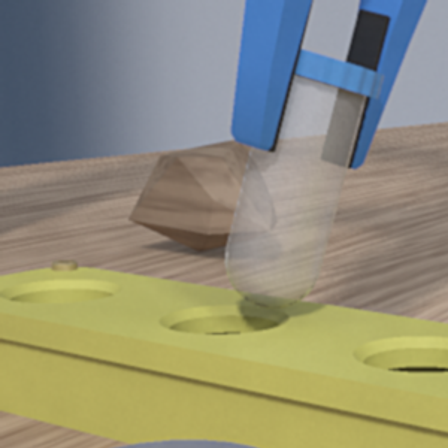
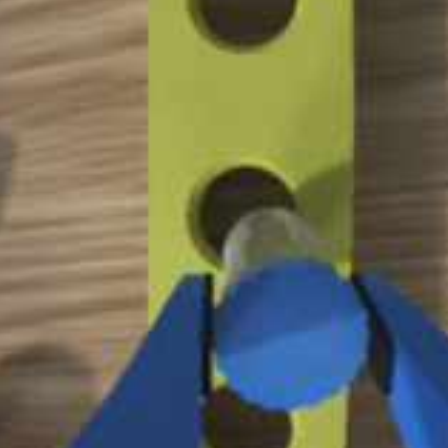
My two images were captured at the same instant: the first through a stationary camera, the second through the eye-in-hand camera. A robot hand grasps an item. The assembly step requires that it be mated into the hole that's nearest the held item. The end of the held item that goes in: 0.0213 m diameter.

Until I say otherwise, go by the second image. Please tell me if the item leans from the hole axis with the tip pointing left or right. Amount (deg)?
10.9° left
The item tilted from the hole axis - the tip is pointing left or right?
left
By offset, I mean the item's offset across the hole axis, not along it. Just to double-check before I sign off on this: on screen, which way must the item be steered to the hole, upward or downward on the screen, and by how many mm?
Upward, 5.7 mm
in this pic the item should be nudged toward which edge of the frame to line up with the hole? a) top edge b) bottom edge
a
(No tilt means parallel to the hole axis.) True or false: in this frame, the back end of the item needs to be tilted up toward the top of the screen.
True
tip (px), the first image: (262, 305)
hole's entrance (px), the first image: (224, 319)
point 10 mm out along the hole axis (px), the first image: (223, 275)
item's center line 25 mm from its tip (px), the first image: (289, 198)
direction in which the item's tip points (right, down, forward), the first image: [-0.28, 0.94, 0.19]
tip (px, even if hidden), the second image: (269, 242)
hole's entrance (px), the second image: (244, 217)
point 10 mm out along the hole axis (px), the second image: (237, 220)
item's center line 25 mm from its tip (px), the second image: (277, 277)
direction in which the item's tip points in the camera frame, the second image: [0.00, -0.31, 0.95]
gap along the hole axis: 2.7 mm
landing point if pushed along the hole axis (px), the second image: (270, 241)
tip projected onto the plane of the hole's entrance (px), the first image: (262, 317)
